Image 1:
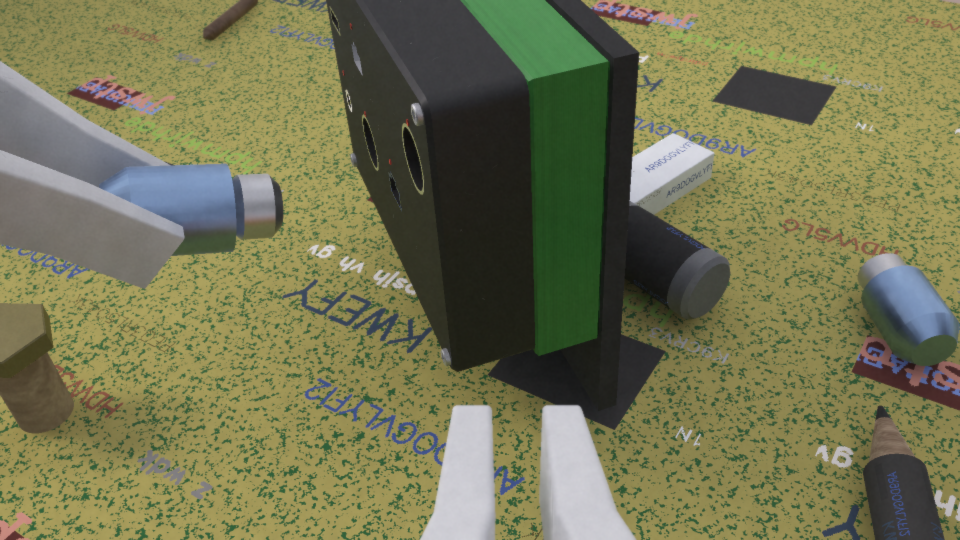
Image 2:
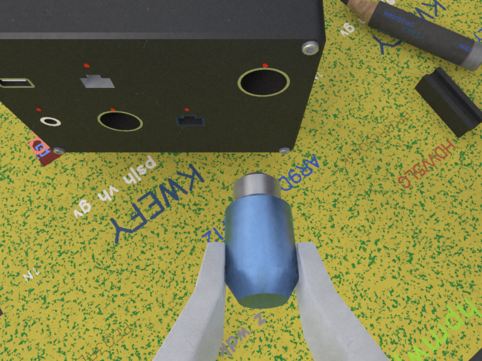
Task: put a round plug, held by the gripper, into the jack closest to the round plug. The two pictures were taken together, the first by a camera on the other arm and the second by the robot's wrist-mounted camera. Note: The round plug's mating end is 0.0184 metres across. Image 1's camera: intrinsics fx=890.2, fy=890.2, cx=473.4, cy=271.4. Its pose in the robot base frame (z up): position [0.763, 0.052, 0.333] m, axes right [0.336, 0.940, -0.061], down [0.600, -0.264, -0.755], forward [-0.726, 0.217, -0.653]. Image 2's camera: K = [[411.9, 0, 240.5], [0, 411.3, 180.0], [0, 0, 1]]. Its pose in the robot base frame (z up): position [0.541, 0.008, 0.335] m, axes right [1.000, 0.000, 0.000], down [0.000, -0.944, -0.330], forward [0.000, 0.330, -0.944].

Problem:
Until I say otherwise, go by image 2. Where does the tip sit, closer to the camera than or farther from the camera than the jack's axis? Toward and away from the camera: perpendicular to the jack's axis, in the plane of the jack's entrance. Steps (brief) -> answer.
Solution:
Image 2: tip at (256, 181), jack at (263, 82)
Image 1: tip at (278, 205), jack at (413, 159)
Let g be the gap along the axis, d the offset away from image 2's camera, and s the offset to the right in image 2
s ≈ -3.6 mm
In image 2 it looks 37.3 mm out along the axis: 0.84 g + 0.54 d + 0.01 s = 37.3
In image 1 it looks 3.6 mm across the axis (down is positive): 0.86 d + 0.51 s = 3.6
Solving: g = 40.4 mm, d = 6.3 mm
=> Farther
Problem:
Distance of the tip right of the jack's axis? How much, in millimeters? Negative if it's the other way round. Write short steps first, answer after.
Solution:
Tip at (256, 181), jack at (263, 82)
Gap along the axis ≈ 40.2 mm
Pushed straight in, it lands at (255, 91)
Its miss has a component of 8.7 px left
Scale that way ≈ 2.42 px/mm
Offset = 8.7 / 2.42 = 3.6 mm
=> -3.6
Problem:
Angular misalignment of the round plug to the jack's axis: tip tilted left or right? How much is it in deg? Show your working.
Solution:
Tip at (256, 181)
30 mm back along its center line: (260, 252)
If it were straight, that would be at (257, 258)
The difference has a component of 3.4 px right
At about 2.8 px/mm, that's 3.4 / 2.8 = 1.2 mm
Its tail end leans asin(1.2 / 30) = 2° that way, so its tip points left
=> 2° left
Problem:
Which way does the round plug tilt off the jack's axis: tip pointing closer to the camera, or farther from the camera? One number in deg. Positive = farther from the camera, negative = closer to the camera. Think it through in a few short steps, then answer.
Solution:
If it were straight, the round plug would be seen about 71° from end-on
It's seen about 56° from end-on
Its tail end leans 71 - 56 = 15° closer to the camera, so its tip points farther from the camera
=> +15
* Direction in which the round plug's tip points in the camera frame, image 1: [0.92, -0.08, 0.39]
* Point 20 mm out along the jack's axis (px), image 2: (264, 127)
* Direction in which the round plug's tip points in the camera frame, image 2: [-0.03, -0.83, 0.56]
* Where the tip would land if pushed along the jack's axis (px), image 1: (412, 171)
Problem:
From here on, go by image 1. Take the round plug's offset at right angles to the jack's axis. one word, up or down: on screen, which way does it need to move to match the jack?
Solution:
up
